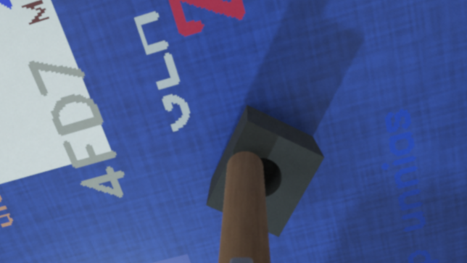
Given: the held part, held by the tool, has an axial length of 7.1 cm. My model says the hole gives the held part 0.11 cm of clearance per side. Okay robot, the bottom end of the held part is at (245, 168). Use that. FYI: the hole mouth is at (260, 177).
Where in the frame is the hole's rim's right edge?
(281, 176)

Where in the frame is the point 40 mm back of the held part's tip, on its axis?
(244, 241)

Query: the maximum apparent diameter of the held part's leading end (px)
36 px

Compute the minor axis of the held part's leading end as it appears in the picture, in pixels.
33 px

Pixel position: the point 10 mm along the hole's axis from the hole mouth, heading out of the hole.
(262, 189)

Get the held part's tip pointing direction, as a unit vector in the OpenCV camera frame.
[0.01, -0.47, 0.88]

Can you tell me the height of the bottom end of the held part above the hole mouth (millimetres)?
3.2 mm

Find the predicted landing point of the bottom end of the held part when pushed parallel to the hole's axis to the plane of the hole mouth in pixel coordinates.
(245, 164)

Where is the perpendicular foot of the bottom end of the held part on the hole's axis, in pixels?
(261, 181)

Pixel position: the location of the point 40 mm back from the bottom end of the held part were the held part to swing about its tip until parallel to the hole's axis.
(245, 225)

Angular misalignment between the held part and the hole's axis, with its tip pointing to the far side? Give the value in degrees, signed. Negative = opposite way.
-5.6

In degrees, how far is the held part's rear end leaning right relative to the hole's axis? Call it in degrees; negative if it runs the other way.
-0.6

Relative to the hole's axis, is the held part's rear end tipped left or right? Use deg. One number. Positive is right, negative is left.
-0.6

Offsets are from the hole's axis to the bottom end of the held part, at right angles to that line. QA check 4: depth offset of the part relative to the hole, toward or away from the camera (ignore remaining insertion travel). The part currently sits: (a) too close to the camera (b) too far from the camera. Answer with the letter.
a

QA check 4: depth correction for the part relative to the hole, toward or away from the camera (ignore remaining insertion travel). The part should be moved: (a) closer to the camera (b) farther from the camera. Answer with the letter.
b

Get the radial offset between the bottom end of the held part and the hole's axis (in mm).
6.5 mm
